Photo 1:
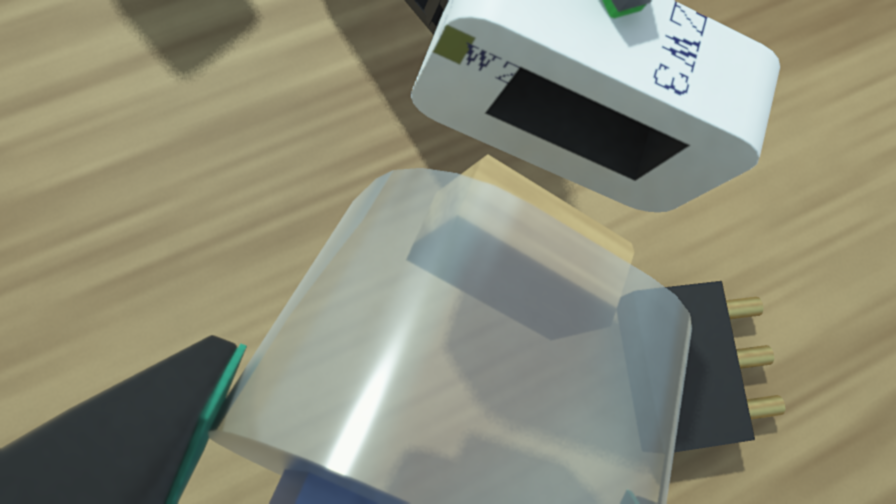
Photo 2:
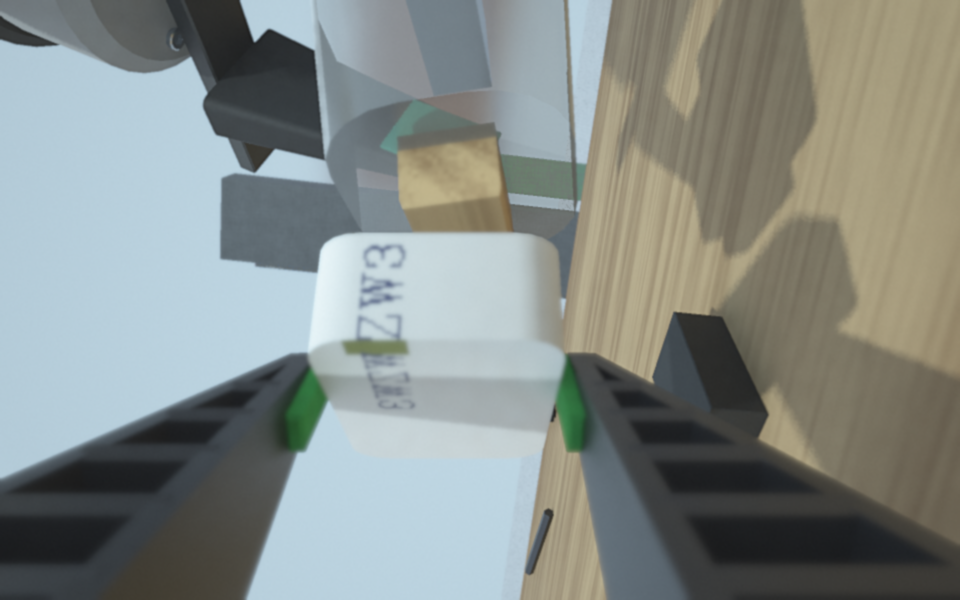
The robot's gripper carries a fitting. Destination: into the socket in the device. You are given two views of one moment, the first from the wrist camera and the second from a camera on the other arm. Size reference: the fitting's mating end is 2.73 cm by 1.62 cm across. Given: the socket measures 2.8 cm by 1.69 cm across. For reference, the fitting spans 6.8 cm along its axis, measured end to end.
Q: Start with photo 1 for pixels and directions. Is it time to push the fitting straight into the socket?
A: Not yet. Tilt the fitting's rear end 3° to the right and 5° further from the camera, pivoting on its tip. Twist it 8° anticlockwise, as seen from its rear end. Move the fitting 3.0 mm to the right and 3.6 mm nearer to the camera. Then guide it straight in.
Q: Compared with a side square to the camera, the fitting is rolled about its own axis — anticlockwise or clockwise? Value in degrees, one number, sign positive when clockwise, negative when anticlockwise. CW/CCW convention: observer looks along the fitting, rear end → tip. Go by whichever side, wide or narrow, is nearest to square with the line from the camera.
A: 22
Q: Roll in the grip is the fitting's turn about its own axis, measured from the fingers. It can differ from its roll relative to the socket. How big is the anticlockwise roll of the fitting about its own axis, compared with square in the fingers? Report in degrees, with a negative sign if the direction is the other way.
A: -8
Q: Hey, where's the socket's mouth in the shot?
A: [582, 128]
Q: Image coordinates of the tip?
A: [535, 214]
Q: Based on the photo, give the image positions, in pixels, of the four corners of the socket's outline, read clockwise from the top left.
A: [520, 66], [690, 145], [635, 181], [484, 113]
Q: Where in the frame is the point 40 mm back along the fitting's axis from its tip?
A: [439, 463]
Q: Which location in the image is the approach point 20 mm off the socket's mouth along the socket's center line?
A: [546, 244]
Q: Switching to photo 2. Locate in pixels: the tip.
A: [463, 242]
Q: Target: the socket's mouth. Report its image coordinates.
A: [437, 321]
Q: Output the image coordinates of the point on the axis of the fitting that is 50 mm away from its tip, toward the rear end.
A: [448, 27]
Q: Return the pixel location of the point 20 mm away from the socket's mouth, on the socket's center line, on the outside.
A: [440, 222]
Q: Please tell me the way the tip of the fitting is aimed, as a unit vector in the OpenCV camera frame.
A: [0.07, 0.91, -0.42]
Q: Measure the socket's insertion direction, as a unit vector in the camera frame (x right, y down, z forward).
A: [0.00, 0.88, -0.48]
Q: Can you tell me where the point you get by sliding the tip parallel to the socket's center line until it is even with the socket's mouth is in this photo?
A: [463, 316]
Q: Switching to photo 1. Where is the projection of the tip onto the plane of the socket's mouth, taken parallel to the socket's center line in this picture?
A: [561, 134]
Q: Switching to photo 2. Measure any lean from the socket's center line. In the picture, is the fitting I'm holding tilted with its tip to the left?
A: No
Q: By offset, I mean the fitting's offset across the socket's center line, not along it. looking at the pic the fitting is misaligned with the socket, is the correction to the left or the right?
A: to the left
